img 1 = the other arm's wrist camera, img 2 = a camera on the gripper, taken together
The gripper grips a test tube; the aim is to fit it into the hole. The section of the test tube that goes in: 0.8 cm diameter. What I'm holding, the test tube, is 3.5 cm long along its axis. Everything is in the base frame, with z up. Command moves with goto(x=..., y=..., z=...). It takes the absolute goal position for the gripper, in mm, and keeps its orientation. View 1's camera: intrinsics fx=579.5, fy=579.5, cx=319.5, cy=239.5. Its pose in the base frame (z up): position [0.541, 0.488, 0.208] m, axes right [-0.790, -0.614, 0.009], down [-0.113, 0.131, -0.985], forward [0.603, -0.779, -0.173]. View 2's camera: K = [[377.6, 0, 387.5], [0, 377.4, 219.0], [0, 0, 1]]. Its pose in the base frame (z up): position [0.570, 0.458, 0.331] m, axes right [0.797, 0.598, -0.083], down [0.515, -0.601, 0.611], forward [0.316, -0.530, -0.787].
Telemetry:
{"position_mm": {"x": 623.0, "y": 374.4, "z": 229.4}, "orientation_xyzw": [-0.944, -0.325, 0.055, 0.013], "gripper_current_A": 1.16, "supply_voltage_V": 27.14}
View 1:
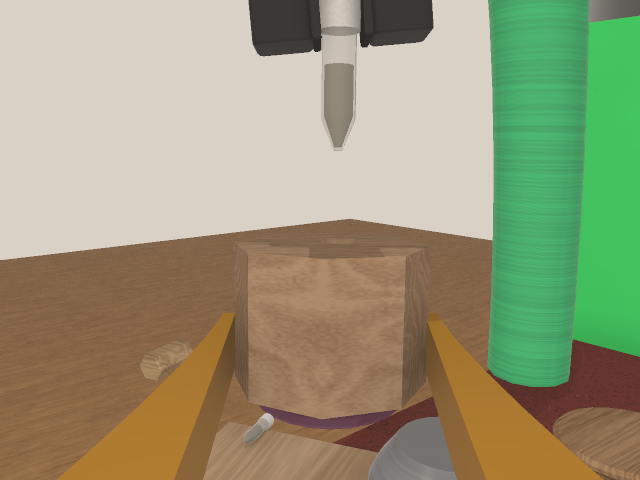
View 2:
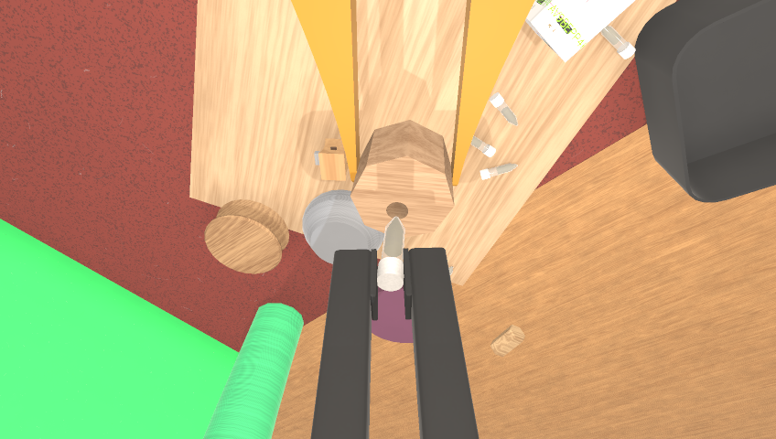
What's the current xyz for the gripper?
{"x": 623.0, "y": 374.4, "z": 229.4}
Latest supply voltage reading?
27.14 V
